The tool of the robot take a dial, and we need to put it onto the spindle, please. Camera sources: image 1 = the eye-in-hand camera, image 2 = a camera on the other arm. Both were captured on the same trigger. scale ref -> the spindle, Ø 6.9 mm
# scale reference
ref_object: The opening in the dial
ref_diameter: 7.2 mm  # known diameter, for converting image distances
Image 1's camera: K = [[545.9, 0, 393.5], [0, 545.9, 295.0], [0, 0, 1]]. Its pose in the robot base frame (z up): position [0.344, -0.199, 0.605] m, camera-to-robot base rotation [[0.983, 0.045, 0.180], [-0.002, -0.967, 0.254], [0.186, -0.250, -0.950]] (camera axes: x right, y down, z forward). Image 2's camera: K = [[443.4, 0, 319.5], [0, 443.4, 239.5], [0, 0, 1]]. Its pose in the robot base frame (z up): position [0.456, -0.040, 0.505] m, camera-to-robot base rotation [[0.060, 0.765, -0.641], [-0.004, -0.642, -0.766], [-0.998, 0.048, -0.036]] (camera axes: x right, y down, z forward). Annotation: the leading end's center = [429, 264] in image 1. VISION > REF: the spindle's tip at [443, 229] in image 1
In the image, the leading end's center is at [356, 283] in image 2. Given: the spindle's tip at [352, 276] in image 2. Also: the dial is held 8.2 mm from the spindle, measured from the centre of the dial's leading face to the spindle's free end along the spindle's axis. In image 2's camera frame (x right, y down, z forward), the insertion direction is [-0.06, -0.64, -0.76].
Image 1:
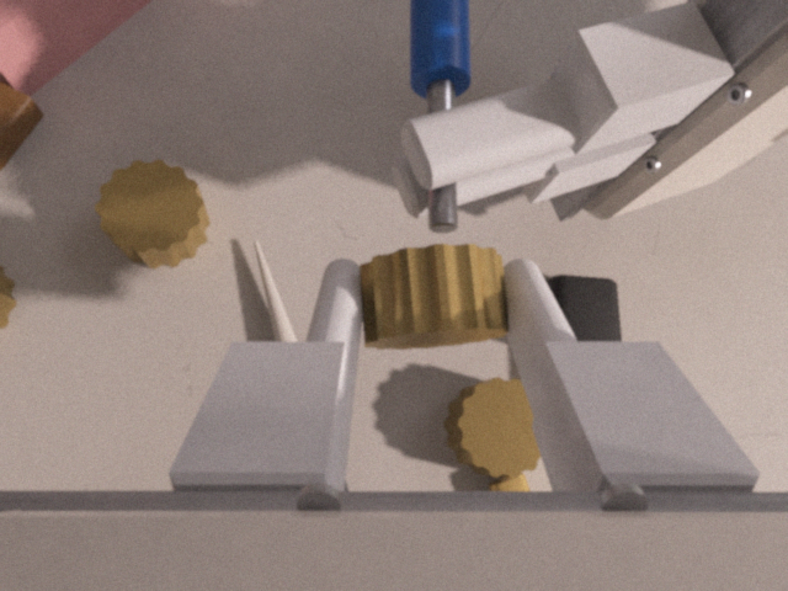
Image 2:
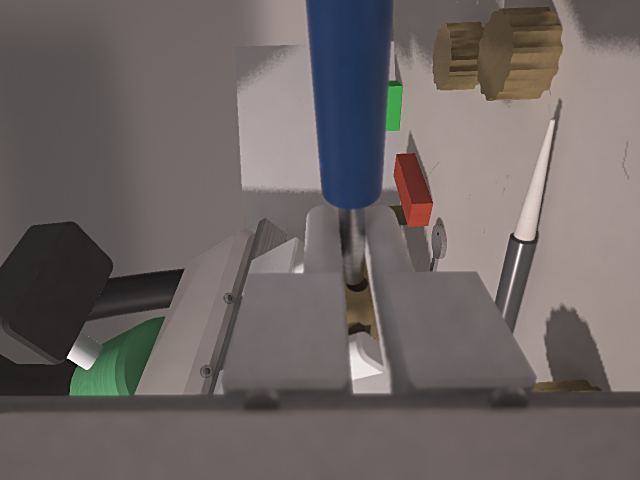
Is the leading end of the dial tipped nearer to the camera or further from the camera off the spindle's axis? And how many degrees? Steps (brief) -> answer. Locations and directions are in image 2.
Leading end at [356, 283]
10 mm back along its center line: [356, 301]
If it were straight, that would be at [356, 299]
The difference has a component of 2.0 px nearer to the camera
At about 2.48 px/mm, that's 2.0 / 2.48 = 0.8 mm
Its rear end leans asin(0.8 / 10) = 5° that way, so its leading end points further from the camera
So: further, 5°

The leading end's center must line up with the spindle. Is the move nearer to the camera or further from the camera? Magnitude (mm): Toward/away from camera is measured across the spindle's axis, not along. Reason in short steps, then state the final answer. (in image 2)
Image 2: leading end at [356, 283], spindle at [352, 276]
Image 1: leading end at [429, 264], spindle at [443, 229]
Let g be the gap along the axis, d the offset away from image 2's camera, and s the offset to the right in image 2
s ≈ 1.3 mm
In image 2 it looks 2.2 mm out along the axis: 0.58 g - 0.81 d + 0.01 s = 2.2
In image 1 it looks 8.0 mm out along the axis: 0.95 g - 0.05 d + 0.31 s = 8.0
Solving: g = 8.2 mm, d = 3.1 mm
So: nearer, 3.1 mm

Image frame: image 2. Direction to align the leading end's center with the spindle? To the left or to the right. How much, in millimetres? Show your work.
Leading end at [356, 283], spindle at [352, 276]
Gap along the axis ≈ 8.2 mm
Pushed straight on, it lands at [356, 268]
Its miss has a component of 4.3 px to the right
Scale that way ≈ 3.22 px/mm
Offset = 4.3 / 3.22 = 1.3 mm
So: left, 1.3 mm
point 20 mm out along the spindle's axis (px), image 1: [444, 314]
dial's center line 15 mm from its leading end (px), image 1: [435, 329]
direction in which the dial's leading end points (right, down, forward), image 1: [-0.08, -0.98, 0.20]
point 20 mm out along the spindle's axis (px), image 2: [353, 310]
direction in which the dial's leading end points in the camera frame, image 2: [-0.05, -0.70, -0.71]
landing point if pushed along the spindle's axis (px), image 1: [429, 230]
